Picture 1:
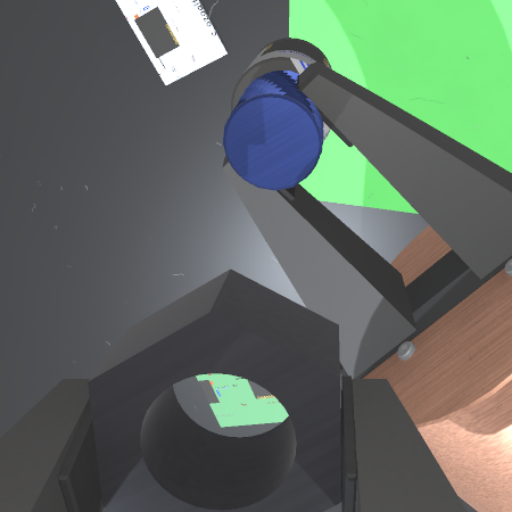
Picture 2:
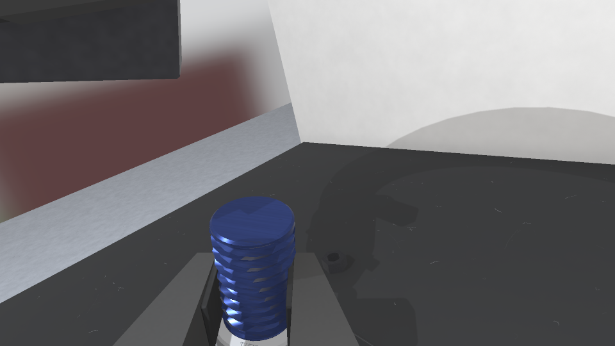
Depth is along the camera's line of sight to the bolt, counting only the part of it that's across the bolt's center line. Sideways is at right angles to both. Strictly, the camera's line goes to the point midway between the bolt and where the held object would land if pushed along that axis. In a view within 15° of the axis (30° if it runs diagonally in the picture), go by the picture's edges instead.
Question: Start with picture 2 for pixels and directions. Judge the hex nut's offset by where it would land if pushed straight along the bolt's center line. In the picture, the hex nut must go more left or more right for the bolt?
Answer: More right
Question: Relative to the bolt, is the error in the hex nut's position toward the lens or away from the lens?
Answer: Toward the lens
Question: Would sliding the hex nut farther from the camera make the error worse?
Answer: No
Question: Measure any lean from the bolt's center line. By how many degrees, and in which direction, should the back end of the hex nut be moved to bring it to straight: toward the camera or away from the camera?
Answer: 4°, toward the camera
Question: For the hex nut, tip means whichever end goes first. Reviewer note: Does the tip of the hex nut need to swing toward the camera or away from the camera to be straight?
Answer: The tip needs to swing 4° away from the camera.
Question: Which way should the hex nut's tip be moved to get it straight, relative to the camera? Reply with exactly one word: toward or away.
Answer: away
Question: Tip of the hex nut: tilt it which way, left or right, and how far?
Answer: 7° to the right
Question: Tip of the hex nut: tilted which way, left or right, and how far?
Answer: 7° to the left
